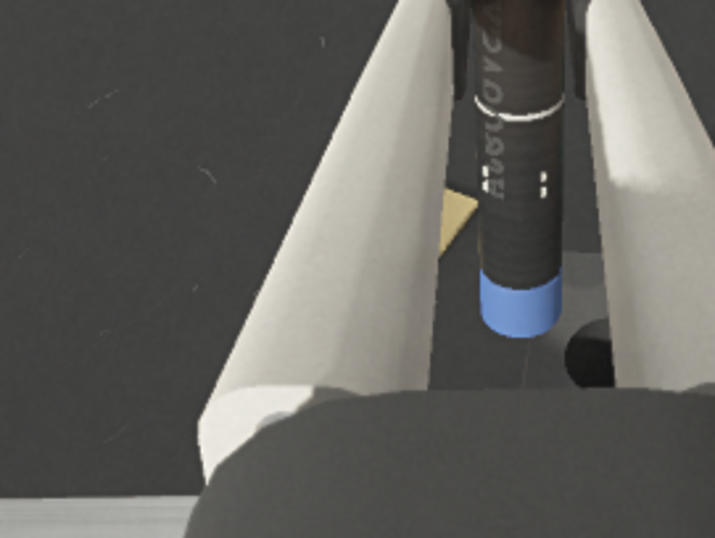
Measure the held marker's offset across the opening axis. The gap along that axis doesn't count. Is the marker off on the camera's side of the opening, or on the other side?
the other side
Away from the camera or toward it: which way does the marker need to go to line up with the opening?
toward
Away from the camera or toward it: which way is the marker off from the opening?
away
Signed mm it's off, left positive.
17.2 mm
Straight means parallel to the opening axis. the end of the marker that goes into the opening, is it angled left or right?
left
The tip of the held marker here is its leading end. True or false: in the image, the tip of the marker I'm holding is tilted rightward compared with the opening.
False
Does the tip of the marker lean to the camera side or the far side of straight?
It leans to the camera side, by 10.1°.
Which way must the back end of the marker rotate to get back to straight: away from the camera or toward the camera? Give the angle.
Toward the camera, 10.1°
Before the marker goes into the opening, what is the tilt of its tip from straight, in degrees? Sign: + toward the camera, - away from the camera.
+10.1°
